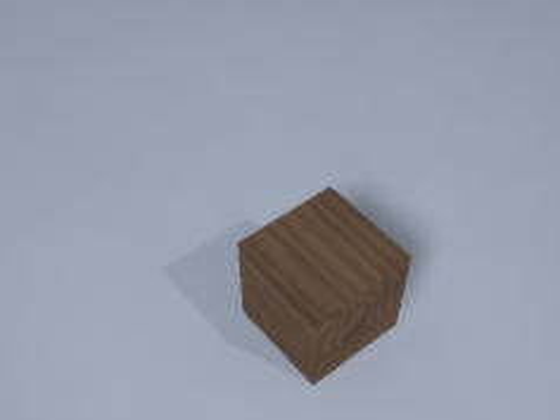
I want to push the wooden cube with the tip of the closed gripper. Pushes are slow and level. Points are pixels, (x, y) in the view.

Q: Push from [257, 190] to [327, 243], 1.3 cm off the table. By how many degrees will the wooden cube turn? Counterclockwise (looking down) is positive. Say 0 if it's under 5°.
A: -15
